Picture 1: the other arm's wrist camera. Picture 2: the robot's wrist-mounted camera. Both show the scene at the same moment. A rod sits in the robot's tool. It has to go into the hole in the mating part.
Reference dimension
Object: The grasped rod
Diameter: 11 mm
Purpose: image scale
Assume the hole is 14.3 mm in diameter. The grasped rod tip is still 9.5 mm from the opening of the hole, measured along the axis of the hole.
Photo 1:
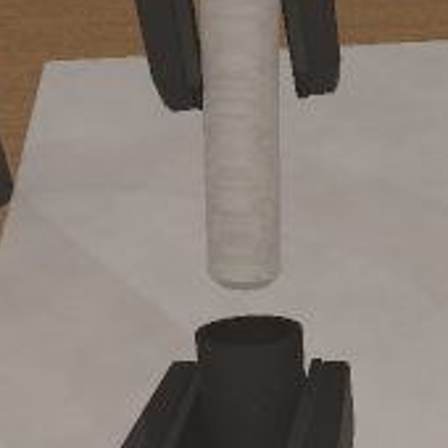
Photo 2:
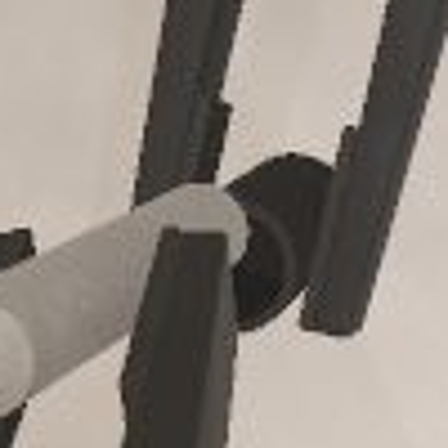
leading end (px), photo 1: (244, 284)
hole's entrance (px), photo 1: (249, 330)
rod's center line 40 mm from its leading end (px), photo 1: (239, 13)
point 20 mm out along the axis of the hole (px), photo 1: (239, 208)
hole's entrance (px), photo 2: (228, 266)
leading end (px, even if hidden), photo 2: (206, 226)
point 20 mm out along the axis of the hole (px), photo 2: (185, 301)
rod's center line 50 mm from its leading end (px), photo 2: (38, 321)
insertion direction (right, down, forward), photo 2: [0.08, -0.22, 0.97]
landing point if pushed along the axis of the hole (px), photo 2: (226, 213)
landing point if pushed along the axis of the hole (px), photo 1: (249, 342)
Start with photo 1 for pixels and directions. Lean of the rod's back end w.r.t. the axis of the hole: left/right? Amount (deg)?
right, 3 degrees
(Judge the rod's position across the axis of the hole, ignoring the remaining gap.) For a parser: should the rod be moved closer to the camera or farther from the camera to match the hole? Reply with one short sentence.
It should be moved farther from the camera.
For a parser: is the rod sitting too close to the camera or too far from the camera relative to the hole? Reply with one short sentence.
It is too close to the camera.
